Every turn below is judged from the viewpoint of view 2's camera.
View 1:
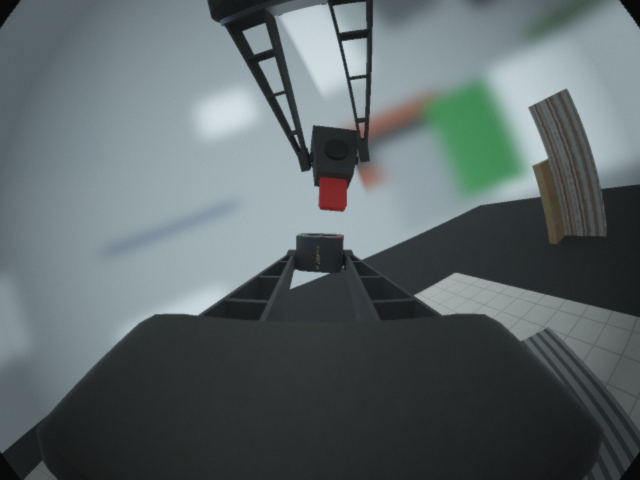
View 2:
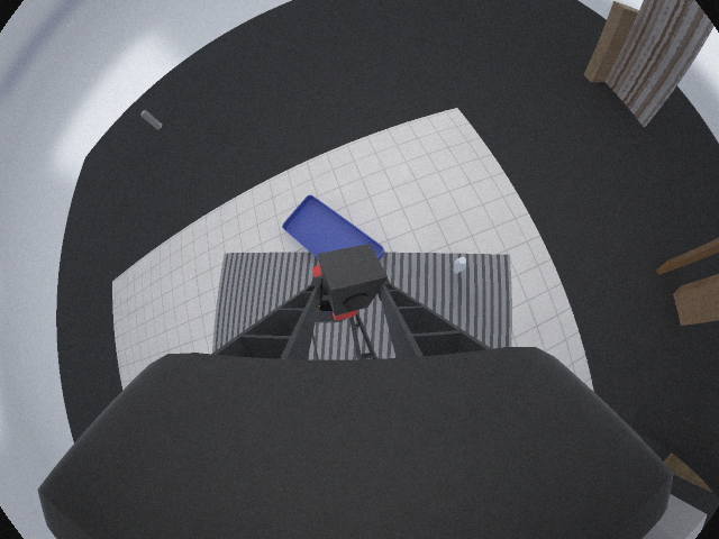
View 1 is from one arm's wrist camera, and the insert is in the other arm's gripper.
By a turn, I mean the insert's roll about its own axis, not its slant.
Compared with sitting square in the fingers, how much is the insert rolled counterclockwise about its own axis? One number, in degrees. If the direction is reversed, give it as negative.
19
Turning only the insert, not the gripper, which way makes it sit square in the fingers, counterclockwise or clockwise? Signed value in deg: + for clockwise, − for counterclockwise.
19
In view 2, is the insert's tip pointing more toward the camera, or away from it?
Away
